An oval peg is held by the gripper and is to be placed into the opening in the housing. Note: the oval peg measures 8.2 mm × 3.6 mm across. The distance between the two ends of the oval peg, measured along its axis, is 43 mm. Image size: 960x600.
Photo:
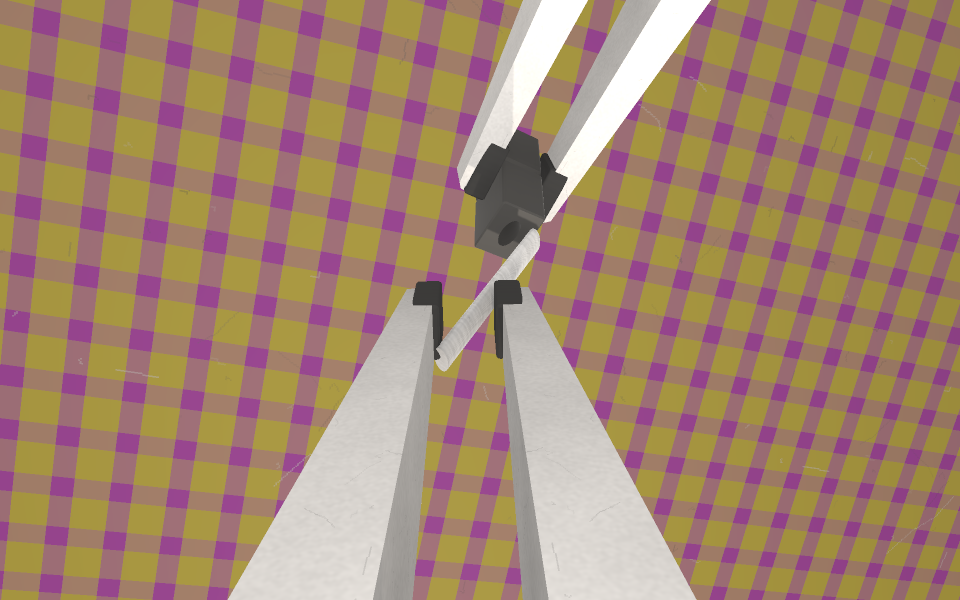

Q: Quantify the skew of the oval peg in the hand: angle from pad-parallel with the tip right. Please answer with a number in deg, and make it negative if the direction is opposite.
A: 32
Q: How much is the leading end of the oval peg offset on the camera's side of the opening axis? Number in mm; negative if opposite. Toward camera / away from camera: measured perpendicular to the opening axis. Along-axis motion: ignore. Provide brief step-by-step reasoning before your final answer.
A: Tip at [533, 240], opening at [509, 233]
Gap along the axis ≈ 1.1 mm
Pushed straight in, it lands at [533, 238]
Its miss has a component of 5.6 px away from the camera
Scale that way ≈ 3.03 px/mm
Offset = 5.6 / 3.03 = 1.8 mm
So: -1.8
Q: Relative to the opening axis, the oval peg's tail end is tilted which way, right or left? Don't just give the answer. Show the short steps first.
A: Tip at [533, 240]
30 mm back along its center line: [471, 321]
If it were straight, that would be at [539, 330]
The difference has a component of 67.9 px left
At about 4.47 px/mm, that's 67.9 / 4.47 = 15.2 mm
Its tail end leans asin(15.2 / 30) = 30° that way, so its tip points right
So: left
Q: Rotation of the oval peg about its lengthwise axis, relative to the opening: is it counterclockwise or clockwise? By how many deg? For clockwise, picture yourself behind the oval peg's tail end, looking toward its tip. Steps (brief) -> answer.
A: Across its tip, its midline runs from [527, 238] to [540, 243]
Matched to the opening, that would run from [528, 236] to [539, 245]
So it's rolled about 27° counterclockwise
So: counterclockwise, 27°
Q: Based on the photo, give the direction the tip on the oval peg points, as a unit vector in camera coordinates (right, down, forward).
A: [0.51, -0.66, 0.55]
